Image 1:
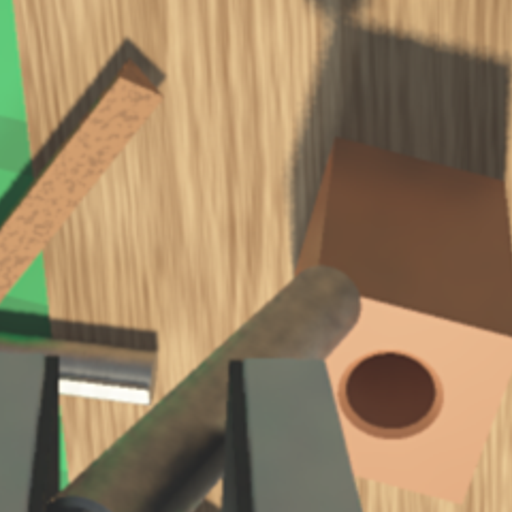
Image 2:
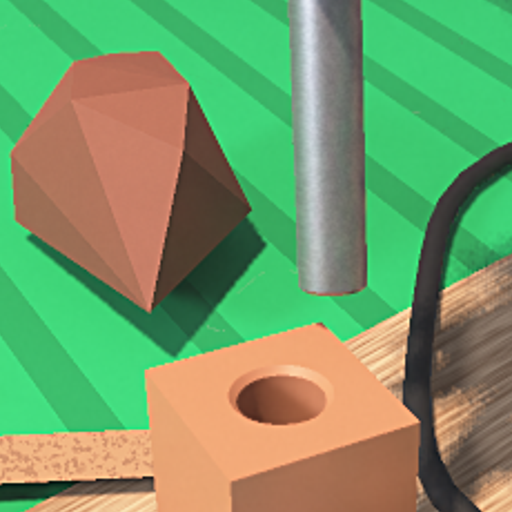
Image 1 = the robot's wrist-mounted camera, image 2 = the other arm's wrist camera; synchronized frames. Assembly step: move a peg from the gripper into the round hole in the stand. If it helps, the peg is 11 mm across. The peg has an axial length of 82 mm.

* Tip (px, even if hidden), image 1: (325, 301)
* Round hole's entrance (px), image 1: (390, 395)
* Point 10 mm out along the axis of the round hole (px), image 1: (389, 431)
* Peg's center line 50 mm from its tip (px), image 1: (200, 429)
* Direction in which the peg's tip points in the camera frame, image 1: [0.37, -0.23, 0.90]
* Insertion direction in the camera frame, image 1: [0.14, -0.42, 0.90]
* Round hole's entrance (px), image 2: (281, 394)
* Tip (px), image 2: (333, 288)
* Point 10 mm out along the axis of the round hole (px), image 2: (280, 338)
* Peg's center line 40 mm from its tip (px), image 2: (325, 29)
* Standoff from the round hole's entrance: 6.6 mm
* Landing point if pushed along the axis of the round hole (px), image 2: (333, 323)
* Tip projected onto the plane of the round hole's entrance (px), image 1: (327, 280)
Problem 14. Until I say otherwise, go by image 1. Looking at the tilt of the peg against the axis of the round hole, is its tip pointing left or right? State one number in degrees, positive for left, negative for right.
-14
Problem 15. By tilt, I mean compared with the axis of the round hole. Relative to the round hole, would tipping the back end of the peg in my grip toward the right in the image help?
Yes
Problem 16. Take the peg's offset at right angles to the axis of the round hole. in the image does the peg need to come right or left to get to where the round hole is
right
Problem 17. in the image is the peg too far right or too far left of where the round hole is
too far left
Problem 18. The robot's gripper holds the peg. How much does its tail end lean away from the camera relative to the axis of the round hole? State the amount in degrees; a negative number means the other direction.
-10
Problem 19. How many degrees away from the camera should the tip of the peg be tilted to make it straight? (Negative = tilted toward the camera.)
-10°
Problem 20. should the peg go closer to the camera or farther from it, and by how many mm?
farther from the camera, 18.8 mm
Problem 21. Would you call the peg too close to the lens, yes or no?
Yes
